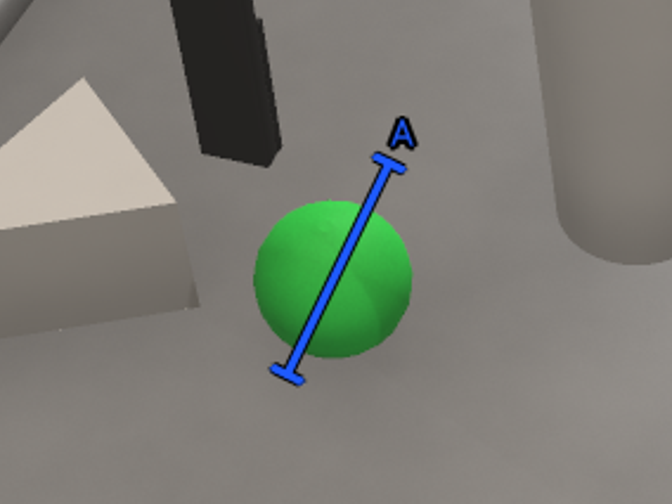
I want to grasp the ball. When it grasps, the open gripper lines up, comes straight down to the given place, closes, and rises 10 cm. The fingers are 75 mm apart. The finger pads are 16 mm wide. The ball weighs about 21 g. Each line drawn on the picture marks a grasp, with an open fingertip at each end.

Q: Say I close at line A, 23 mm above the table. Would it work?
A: Yes.
